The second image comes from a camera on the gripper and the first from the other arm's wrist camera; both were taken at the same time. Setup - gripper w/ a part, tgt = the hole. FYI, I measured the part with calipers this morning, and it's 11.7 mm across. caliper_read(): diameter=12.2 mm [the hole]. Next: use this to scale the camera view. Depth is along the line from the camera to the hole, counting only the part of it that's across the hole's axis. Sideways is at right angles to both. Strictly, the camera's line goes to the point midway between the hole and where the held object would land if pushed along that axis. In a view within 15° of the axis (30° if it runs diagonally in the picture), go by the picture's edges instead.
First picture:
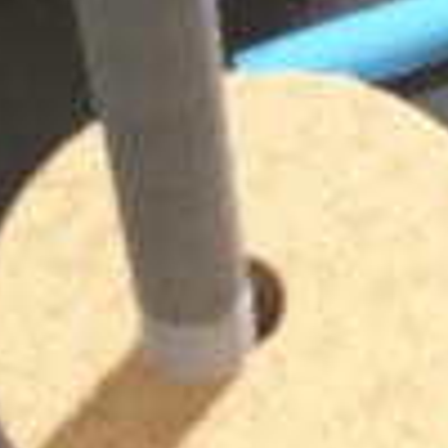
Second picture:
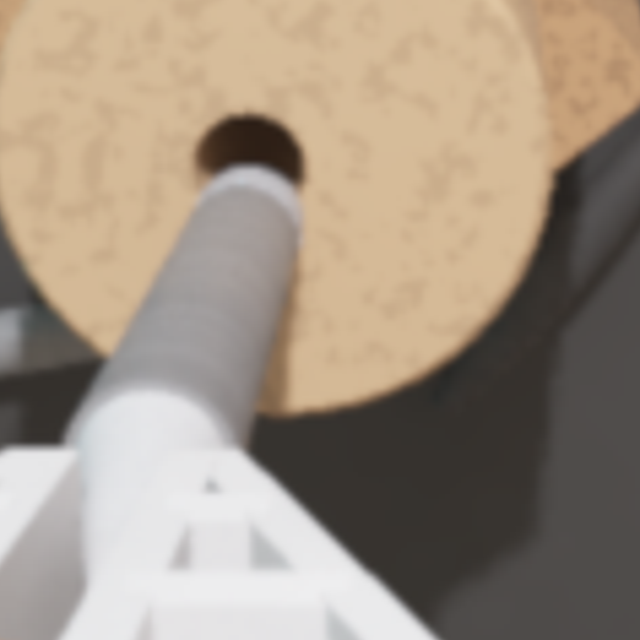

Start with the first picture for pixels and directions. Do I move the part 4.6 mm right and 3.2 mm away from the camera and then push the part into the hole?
No. Tilt the part's tail end 8 degrees left and 4 degrees towards the camera, pivoting on its leading end. Then make that move, and guide it straight in.
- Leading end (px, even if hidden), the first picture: (199, 341)
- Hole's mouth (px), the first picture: (230, 303)
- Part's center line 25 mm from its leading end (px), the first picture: (177, 202)
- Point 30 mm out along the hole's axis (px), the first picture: (173, 165)
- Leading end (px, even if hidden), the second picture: (250, 221)
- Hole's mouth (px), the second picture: (250, 167)
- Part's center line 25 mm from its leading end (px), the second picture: (231, 267)
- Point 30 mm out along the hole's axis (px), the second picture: (220, 267)
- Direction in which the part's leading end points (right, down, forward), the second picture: [-0.03, -0.25, 0.97]
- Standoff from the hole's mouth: 0.9 mm
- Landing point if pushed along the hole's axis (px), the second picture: (250, 218)
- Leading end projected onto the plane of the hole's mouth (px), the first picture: (201, 344)
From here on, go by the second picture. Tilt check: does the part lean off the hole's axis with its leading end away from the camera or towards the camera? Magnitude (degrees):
9 degrees away
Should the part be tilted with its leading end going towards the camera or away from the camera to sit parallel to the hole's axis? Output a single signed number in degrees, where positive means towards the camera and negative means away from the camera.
+9
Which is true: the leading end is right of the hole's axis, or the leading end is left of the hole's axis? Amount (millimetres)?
1.6 mm right
